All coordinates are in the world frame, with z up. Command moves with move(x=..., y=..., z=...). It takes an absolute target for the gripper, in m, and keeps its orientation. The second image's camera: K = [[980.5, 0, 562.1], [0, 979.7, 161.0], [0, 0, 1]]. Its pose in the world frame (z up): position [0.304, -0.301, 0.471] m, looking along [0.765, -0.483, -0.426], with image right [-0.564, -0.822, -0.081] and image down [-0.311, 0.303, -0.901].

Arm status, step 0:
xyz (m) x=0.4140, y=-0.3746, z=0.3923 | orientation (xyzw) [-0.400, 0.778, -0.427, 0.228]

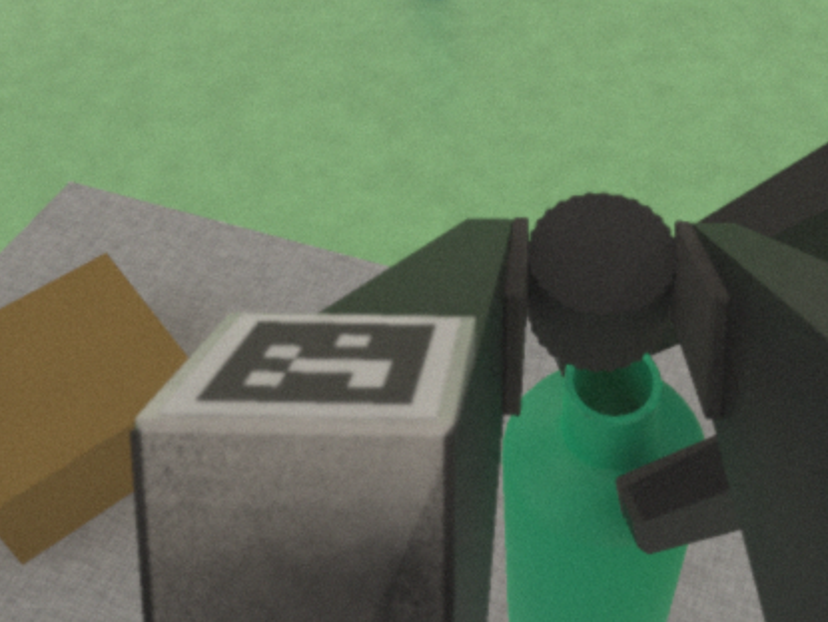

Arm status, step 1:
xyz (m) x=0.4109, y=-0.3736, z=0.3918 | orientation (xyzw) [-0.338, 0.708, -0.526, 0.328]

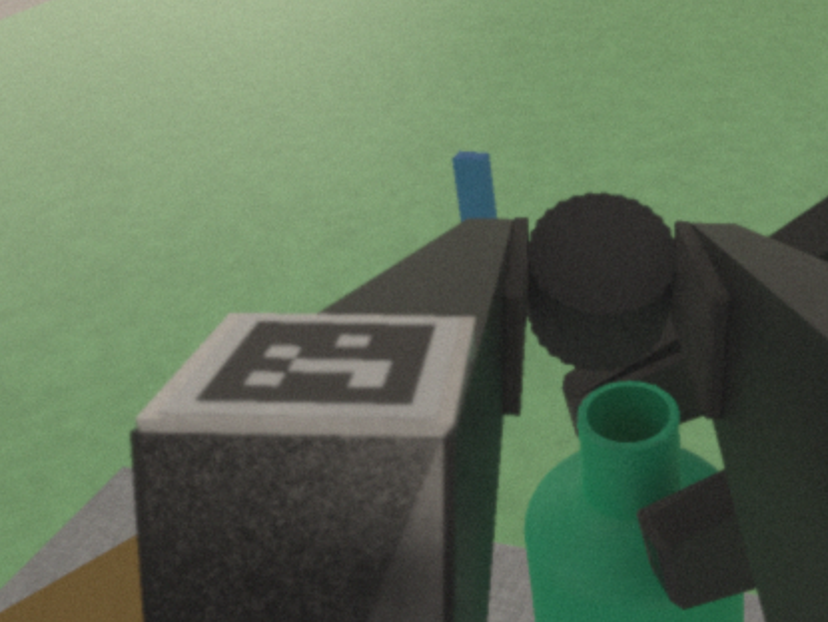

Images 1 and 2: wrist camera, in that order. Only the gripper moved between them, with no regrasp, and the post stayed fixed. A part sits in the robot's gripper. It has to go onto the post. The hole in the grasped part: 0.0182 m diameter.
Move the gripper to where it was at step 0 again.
move(x=0.4140, y=-0.3746, z=0.3923)
